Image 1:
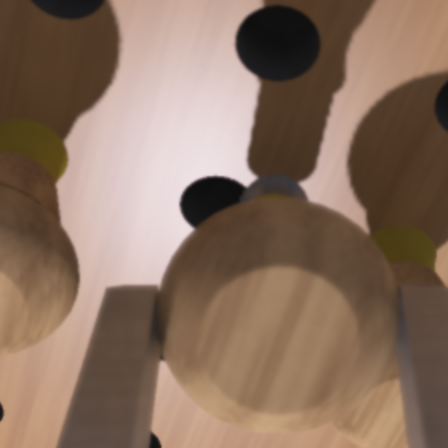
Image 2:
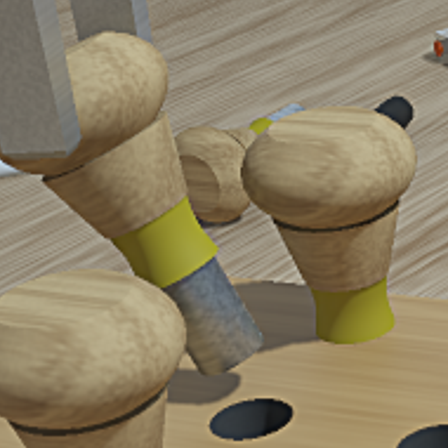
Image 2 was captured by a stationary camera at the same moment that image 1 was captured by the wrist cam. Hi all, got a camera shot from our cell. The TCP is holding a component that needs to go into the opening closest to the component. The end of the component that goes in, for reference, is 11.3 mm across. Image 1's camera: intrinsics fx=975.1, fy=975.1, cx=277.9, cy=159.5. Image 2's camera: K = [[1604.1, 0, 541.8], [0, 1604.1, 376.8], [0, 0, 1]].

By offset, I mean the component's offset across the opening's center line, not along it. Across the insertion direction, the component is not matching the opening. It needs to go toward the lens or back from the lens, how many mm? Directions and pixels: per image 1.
Back from the lens, 5.3 mm.
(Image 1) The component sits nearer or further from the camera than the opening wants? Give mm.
Nearer, 5.3 mm.
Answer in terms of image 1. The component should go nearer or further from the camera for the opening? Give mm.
Further, 5.3 mm.
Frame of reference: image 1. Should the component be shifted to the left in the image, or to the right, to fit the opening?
It should be shifted to the left.
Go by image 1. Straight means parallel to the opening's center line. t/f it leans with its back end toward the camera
true
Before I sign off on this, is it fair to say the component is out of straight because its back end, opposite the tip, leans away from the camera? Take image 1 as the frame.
No
